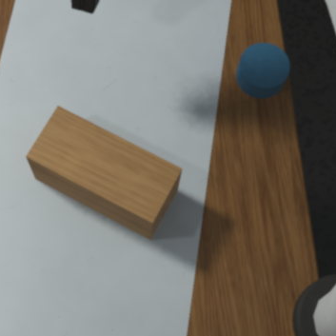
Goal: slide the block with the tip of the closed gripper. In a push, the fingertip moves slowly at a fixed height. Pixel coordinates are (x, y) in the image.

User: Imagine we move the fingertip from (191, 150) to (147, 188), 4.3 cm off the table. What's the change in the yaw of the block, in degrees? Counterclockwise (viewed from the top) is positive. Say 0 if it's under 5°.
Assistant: -23
